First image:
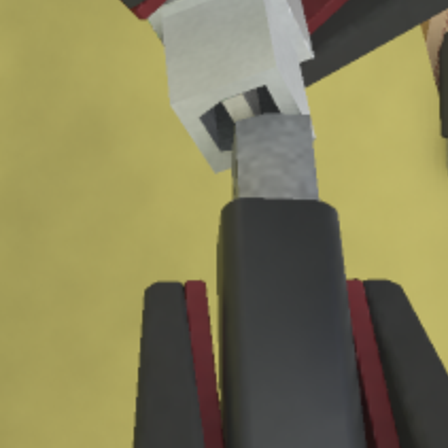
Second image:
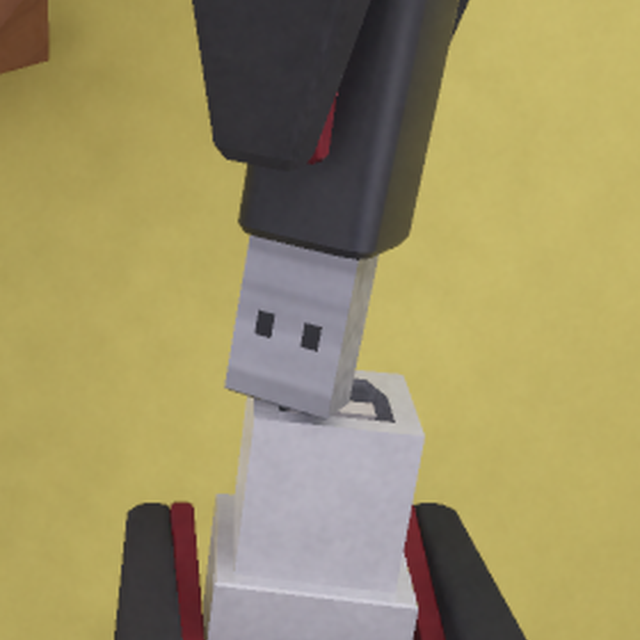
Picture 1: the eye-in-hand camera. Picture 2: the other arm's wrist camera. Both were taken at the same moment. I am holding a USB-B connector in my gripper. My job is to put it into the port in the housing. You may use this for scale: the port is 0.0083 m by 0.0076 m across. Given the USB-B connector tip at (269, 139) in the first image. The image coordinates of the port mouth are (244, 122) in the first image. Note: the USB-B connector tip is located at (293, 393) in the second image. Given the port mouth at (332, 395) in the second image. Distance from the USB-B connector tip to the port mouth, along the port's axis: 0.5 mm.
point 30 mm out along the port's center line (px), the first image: (285, 383)
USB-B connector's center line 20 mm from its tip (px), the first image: (280, 299)
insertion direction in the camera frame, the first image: [-0.01, -0.73, 0.68]
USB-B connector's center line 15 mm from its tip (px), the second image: (330, 195)
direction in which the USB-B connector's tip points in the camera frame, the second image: [-0.12, 0.94, 0.31]
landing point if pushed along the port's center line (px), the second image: (292, 399)
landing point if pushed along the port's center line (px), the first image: (268, 136)
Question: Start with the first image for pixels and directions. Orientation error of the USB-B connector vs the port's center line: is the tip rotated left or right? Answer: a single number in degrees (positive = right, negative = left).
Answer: 4.4
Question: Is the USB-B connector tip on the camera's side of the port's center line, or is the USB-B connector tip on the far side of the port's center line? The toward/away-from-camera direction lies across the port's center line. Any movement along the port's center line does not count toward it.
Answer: far side
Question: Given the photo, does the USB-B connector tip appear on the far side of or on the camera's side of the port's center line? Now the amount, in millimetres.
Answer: 2.6 mm to the far side
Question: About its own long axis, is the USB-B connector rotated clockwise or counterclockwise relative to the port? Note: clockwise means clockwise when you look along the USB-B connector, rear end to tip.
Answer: clockwise
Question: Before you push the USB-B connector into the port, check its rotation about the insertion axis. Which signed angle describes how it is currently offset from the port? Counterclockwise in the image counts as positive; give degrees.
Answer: -26.0°
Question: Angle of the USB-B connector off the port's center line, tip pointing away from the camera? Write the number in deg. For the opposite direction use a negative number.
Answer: 1.9
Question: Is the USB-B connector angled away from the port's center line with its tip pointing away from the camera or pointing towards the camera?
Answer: away
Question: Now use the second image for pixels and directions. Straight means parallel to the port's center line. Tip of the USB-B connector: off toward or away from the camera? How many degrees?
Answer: Toward, 4.1°
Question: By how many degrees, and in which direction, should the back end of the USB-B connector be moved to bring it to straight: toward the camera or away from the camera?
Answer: 4.1°, toward the camera
